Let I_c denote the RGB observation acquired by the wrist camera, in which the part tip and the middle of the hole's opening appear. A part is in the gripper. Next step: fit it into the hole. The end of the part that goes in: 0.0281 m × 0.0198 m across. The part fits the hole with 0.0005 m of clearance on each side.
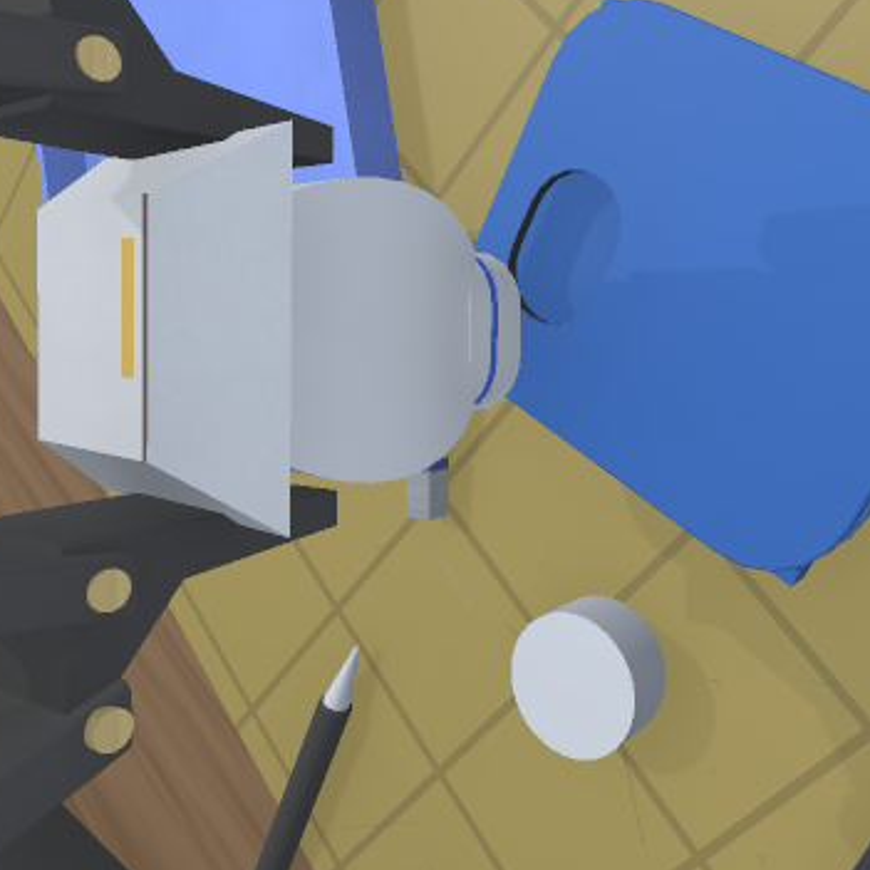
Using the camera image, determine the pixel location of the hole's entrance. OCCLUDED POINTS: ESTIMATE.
(562, 247)
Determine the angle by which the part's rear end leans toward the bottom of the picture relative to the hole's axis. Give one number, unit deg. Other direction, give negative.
0
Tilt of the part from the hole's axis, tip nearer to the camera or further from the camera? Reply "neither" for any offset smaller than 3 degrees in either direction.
nearer
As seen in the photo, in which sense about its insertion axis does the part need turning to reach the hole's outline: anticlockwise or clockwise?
clockwise
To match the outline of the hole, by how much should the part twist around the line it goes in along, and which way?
Clockwise, 28°.
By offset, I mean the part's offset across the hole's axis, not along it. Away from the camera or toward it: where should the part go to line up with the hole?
Toward it
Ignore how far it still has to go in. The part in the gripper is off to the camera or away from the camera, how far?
Away from the camera, 9.5 mm.
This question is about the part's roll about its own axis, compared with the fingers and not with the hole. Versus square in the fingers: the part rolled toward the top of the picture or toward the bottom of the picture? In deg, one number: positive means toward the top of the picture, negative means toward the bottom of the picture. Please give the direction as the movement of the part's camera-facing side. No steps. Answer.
-1
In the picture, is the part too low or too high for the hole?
It's too low in the picture.
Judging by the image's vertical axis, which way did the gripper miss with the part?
Down
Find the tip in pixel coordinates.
(482, 331)
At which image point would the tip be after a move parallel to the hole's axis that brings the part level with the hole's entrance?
(516, 331)
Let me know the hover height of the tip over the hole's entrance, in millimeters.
10.4 mm
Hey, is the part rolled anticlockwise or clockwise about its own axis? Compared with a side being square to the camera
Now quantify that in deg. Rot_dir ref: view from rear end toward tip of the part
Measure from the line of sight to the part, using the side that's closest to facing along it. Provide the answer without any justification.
clockwise, 1 degree
